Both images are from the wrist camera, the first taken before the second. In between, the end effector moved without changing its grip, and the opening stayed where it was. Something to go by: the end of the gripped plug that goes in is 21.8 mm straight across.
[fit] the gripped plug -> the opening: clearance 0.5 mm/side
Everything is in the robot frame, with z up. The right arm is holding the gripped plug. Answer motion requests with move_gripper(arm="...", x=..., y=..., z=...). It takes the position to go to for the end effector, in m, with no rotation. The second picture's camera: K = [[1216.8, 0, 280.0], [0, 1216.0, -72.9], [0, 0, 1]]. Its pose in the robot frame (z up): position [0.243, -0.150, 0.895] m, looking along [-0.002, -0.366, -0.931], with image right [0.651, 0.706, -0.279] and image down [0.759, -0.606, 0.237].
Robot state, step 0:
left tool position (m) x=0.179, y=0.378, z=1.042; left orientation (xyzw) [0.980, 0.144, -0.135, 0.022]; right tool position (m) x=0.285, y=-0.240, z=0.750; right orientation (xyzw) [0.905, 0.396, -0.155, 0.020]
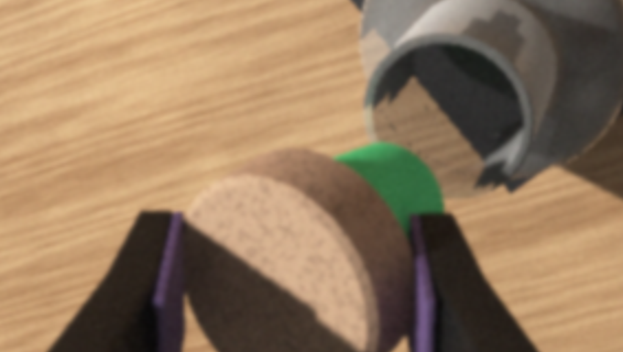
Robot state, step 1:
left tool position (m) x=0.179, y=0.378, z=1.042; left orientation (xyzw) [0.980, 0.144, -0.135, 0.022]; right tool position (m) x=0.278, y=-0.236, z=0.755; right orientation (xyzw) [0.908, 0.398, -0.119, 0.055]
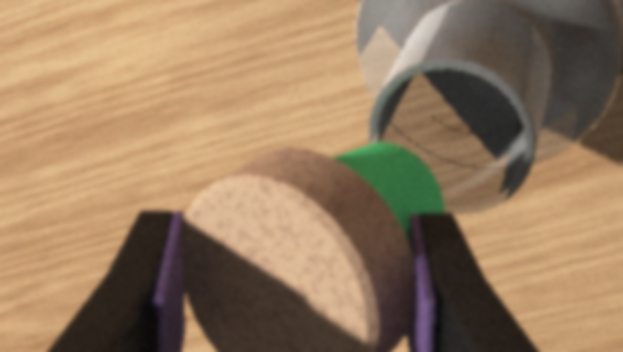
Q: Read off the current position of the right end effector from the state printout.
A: x=0.278, y=-0.236, z=0.755
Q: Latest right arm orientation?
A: [0.908, 0.398, -0.119, 0.055]
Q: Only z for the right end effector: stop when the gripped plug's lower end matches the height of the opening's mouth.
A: move_gripper(arm="right", x=0.278, y=-0.236, z=0.743)
